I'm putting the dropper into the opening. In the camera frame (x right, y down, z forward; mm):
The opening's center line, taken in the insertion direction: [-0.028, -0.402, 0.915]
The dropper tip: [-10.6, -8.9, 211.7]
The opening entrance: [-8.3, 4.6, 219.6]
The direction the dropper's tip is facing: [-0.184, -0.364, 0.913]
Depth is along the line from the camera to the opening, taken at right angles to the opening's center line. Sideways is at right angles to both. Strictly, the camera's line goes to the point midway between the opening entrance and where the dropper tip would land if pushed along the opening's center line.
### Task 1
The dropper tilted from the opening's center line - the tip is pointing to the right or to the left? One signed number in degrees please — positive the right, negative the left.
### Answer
-9
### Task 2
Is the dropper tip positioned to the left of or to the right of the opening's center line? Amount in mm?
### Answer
3.0 mm left
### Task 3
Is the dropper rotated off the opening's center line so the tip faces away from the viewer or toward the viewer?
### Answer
Away
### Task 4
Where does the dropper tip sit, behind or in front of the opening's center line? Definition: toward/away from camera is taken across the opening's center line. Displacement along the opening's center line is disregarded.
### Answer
In front
